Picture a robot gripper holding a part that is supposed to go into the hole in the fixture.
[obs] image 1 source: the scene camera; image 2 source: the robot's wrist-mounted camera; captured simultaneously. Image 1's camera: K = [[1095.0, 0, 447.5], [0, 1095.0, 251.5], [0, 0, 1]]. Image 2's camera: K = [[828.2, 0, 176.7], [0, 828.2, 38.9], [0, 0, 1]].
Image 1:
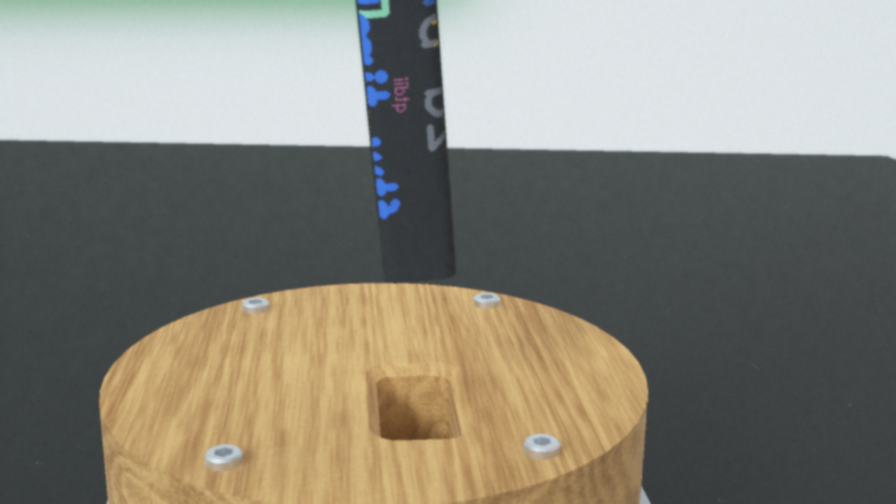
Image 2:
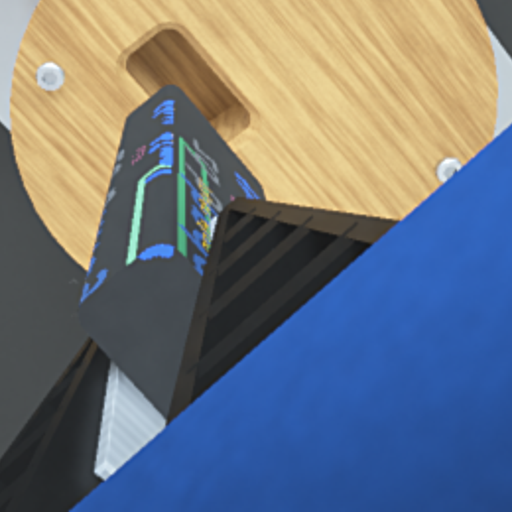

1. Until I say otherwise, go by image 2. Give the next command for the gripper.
Swing the part's rear end 9° away from the camera, pivoting on its leading end. Then push it straight in.

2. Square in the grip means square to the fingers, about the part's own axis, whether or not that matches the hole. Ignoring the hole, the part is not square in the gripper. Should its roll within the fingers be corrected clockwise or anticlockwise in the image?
Anticlockwise

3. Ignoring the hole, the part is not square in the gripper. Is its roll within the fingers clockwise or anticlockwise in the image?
Clockwise
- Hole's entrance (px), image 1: [417, 398]
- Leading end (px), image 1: [415, 247]
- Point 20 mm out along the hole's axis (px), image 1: [417, 294]
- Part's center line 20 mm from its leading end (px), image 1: [405, 138]
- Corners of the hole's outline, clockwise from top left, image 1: [375, 367], [448, 365], [464, 433], [381, 435]
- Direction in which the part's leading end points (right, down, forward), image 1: [0.07, 0.90, 0.42]
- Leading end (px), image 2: [194, 157]
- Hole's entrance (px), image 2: [189, 96]
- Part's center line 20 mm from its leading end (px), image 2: [196, 198]
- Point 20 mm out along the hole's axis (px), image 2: [191, 137]
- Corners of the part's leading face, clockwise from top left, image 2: [119, 121], [172, 78], [269, 193], [215, 234]
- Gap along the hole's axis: 28.7 mm
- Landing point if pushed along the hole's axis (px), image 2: [190, 95]
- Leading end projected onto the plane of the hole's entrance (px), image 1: [414, 398]
